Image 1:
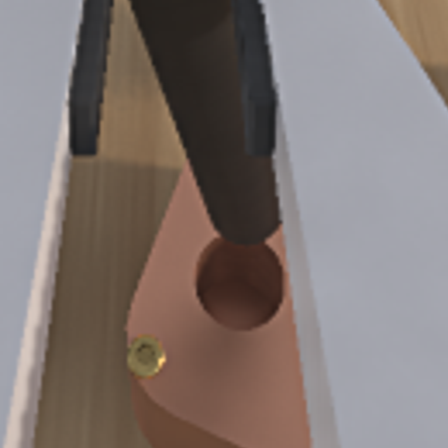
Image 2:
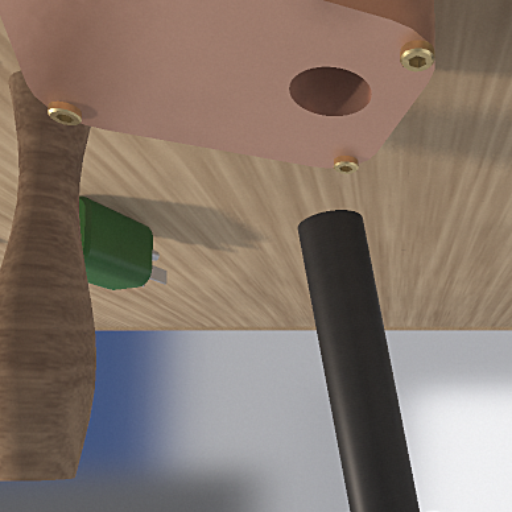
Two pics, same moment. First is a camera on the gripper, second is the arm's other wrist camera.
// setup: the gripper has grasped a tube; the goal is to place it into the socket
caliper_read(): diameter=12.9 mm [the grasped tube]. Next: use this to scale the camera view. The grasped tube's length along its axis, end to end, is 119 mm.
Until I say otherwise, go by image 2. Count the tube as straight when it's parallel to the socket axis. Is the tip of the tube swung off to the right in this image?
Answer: No.
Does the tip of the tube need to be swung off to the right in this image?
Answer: Yes.
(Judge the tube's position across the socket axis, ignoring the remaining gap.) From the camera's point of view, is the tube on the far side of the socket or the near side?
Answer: The far side
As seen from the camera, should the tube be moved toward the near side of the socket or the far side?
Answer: near
